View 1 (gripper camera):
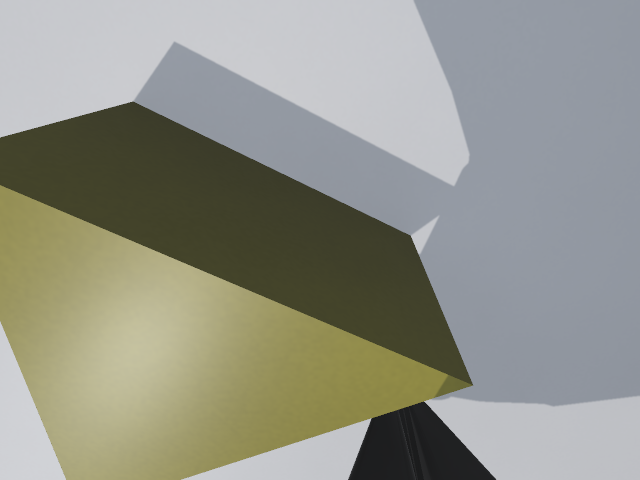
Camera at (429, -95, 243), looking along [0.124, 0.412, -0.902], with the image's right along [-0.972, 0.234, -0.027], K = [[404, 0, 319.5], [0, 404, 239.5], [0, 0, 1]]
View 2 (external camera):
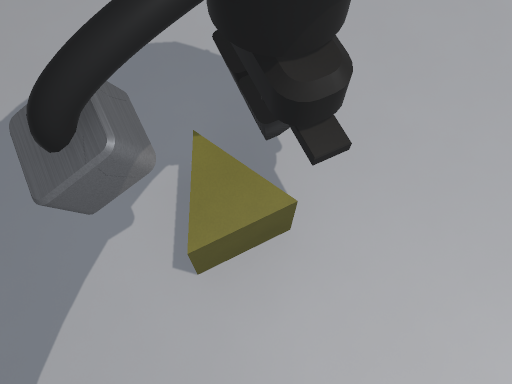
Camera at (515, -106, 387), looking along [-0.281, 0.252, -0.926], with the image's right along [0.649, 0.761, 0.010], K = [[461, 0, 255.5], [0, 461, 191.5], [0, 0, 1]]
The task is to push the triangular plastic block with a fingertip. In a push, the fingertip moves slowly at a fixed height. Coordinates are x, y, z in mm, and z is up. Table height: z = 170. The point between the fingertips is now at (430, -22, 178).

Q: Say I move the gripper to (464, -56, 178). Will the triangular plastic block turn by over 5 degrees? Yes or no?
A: Yes

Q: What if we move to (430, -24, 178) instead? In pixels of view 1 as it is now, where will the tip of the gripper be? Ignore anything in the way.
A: (398, 404)
